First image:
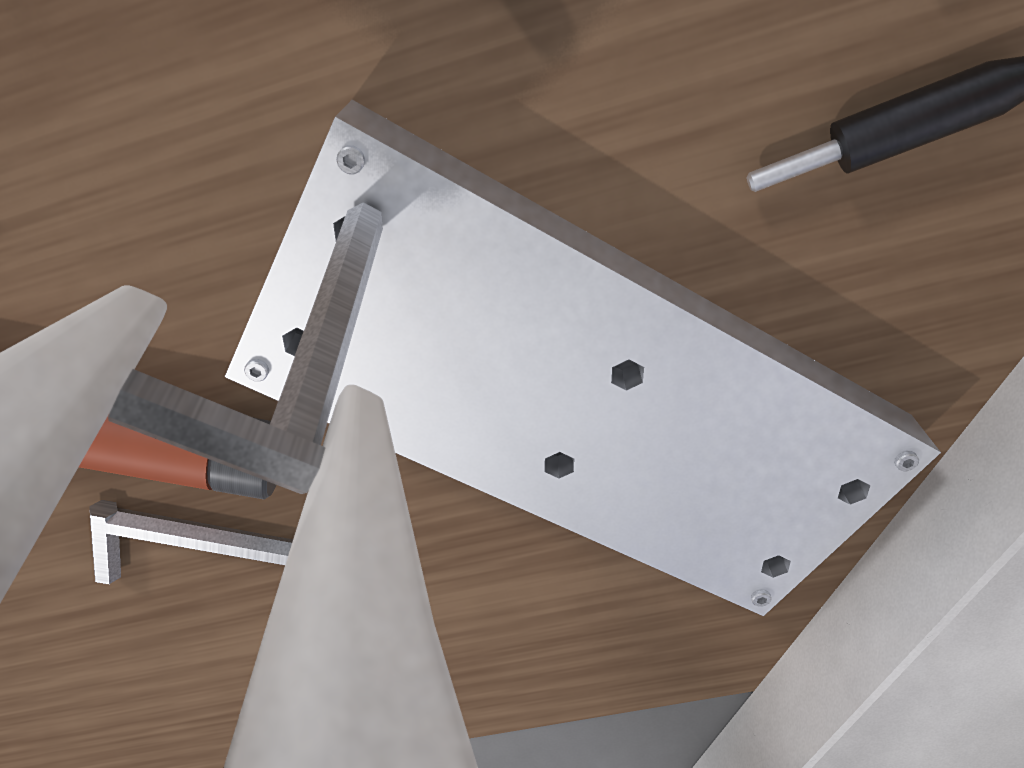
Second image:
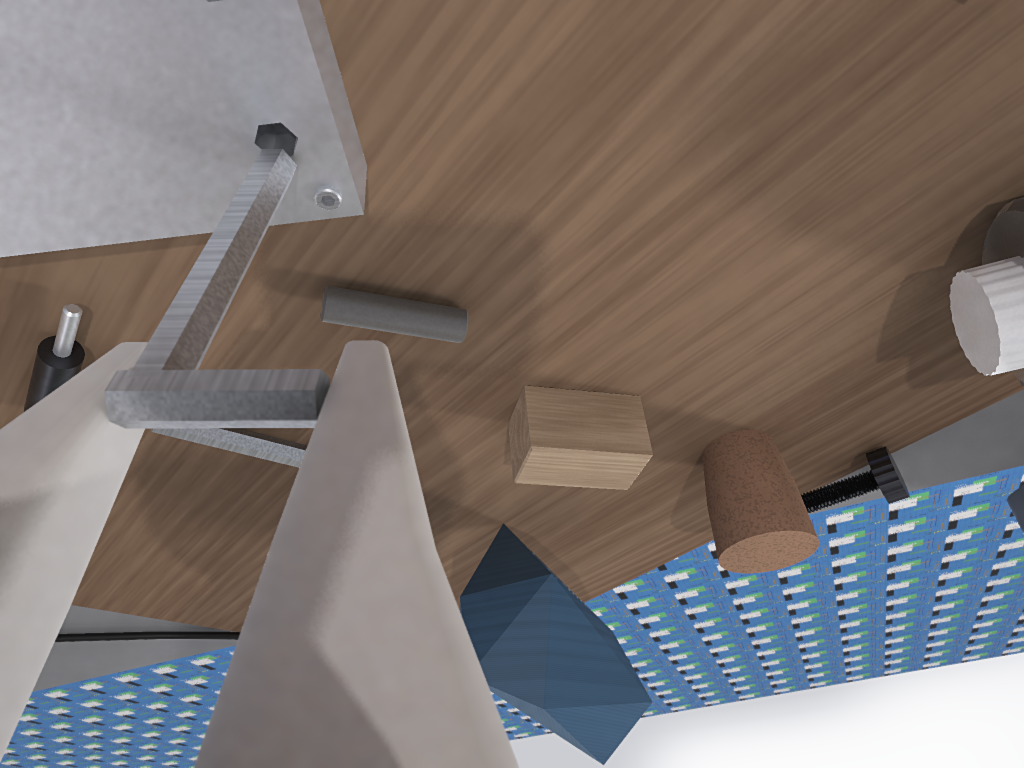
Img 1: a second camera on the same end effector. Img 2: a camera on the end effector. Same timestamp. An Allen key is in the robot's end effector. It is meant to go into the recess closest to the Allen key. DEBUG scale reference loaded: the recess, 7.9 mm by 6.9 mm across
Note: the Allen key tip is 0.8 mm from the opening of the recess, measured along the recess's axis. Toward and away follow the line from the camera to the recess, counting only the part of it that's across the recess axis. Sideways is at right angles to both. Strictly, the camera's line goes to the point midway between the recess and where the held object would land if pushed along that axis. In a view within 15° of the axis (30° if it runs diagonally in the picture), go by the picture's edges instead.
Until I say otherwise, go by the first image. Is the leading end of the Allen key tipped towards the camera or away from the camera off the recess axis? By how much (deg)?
10° towards
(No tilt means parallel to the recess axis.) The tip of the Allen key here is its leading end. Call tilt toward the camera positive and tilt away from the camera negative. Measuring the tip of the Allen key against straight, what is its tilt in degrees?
+10°
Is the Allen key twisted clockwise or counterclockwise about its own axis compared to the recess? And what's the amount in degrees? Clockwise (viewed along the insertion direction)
3° clockwise
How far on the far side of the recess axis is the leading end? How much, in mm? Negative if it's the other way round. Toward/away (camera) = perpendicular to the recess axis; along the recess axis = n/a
-4.4
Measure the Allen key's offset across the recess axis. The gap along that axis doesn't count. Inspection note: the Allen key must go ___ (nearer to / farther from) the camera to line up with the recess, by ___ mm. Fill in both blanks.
Farther from, 4.4 mm
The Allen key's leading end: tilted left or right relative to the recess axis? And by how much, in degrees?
5° left
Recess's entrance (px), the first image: (352, 232)
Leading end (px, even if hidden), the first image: (365, 218)
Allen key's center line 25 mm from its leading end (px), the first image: (340, 296)
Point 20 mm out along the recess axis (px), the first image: (329, 273)
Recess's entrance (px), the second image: (276, 140)
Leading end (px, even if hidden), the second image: (277, 164)
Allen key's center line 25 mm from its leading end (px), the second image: (237, 238)
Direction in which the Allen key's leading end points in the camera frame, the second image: [0.03, -0.69, 0.73]
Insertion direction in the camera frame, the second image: [-0.07, -0.80, 0.60]
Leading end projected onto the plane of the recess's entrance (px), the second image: (277, 161)
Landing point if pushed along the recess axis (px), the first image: (366, 217)
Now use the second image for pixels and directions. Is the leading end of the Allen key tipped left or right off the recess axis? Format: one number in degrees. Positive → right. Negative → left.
9
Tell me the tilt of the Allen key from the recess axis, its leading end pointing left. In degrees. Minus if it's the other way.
-9
